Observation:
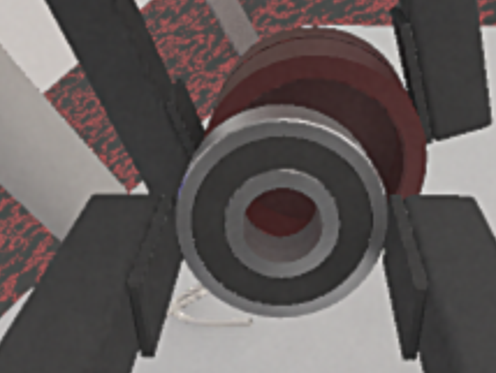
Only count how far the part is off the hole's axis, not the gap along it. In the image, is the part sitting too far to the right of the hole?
No
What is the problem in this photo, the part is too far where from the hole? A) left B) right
A
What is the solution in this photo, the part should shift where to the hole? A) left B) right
B
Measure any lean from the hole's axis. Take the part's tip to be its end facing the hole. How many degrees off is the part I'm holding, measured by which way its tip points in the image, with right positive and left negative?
-3°
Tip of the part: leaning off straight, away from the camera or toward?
Away
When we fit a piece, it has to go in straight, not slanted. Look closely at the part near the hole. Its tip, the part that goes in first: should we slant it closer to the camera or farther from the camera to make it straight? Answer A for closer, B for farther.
A
